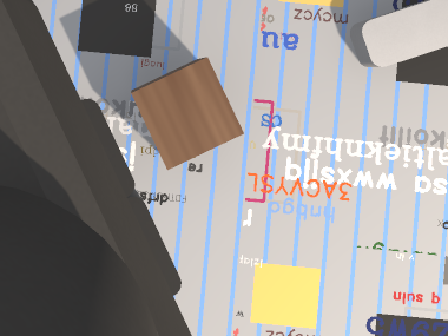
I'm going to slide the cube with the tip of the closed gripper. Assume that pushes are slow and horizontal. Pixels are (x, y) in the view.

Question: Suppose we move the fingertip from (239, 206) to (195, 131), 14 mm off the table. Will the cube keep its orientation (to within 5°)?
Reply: Yes.
